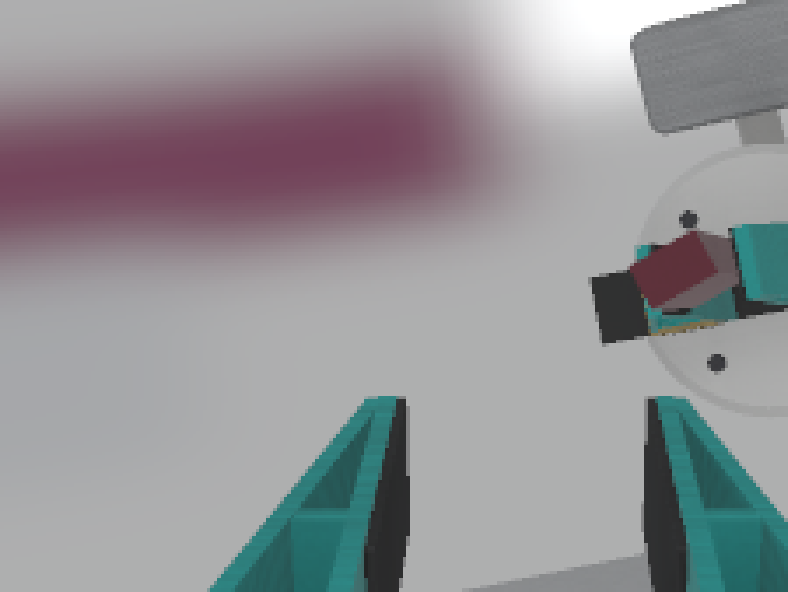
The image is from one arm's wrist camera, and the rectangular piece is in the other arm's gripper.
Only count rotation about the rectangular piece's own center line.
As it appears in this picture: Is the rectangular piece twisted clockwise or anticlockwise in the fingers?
anticlockwise

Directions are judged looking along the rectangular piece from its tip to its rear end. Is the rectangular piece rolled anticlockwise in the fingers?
yes
